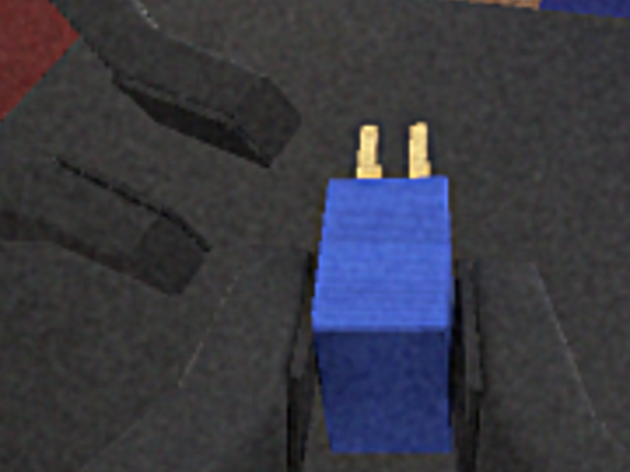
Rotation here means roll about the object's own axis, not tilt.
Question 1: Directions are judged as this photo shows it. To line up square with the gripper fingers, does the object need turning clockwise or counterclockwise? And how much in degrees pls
6° clockwise
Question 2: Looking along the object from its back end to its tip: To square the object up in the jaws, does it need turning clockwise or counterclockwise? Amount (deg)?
6° clockwise
